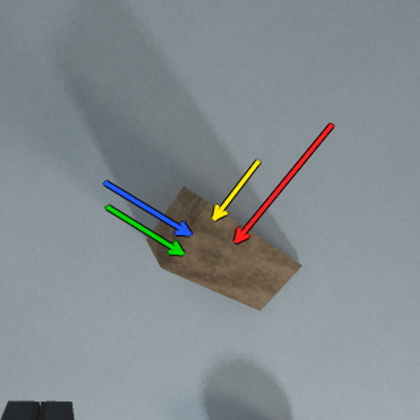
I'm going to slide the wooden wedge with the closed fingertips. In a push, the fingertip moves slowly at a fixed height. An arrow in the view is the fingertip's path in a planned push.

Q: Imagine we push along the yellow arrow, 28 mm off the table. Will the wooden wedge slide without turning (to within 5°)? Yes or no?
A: No
